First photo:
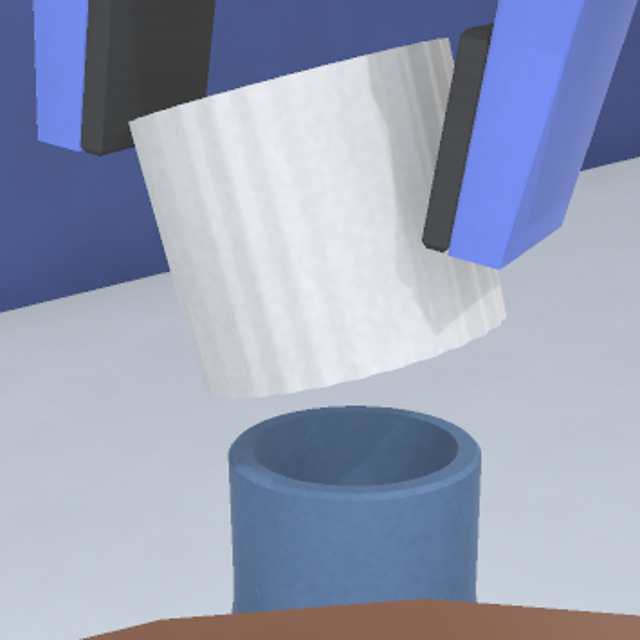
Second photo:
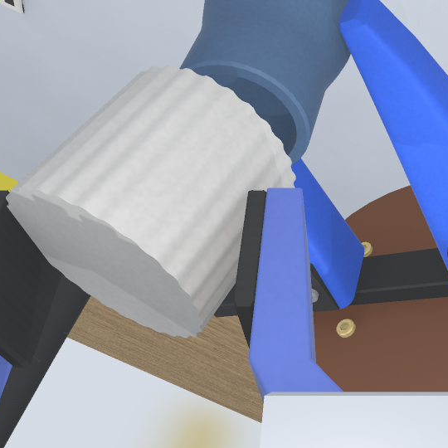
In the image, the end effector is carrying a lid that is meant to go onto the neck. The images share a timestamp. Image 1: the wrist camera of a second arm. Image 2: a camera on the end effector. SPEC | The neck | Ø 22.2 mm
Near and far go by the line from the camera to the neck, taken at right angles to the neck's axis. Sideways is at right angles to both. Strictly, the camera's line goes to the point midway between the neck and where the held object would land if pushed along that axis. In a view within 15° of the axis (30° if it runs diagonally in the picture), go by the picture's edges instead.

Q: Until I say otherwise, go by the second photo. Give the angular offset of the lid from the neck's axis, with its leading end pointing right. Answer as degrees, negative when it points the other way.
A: 14

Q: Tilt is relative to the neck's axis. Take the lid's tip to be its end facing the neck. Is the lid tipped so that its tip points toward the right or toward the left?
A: Its tip points toward the right.

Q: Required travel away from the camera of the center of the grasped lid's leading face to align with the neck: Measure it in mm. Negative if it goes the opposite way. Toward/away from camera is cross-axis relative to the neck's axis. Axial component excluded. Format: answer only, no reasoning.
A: 1.6

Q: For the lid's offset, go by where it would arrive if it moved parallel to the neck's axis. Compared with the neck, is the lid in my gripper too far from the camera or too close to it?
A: It's too close to the camera.

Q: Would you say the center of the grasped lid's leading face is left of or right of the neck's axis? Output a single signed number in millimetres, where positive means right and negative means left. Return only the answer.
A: -2.0

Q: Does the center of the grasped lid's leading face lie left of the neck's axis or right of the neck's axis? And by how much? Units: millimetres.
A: Left, 2.0 mm
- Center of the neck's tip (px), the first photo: [354, 445]
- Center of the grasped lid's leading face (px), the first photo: [353, 349]
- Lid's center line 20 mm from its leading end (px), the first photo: [296, 116]
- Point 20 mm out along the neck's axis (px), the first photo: [354, 216]
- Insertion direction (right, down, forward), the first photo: [0.01, 0.91, 0.41]
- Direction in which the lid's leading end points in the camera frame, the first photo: [0.24, 0.93, 0.29]
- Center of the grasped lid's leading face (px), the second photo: [212, 148]
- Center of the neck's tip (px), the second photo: [238, 123]
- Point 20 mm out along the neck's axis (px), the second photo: [194, 226]
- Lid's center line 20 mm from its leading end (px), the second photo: [121, 253]
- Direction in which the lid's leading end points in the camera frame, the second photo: [0.43, -0.73, 0.54]
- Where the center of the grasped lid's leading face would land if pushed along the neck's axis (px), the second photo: [229, 111]
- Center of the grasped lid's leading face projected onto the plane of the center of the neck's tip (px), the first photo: [353, 435]

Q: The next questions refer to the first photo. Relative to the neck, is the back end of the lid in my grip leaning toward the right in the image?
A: No

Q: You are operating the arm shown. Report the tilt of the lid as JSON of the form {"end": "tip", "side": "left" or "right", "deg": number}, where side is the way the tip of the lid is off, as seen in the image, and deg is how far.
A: {"end": "tip", "side": "right", "deg": 14}
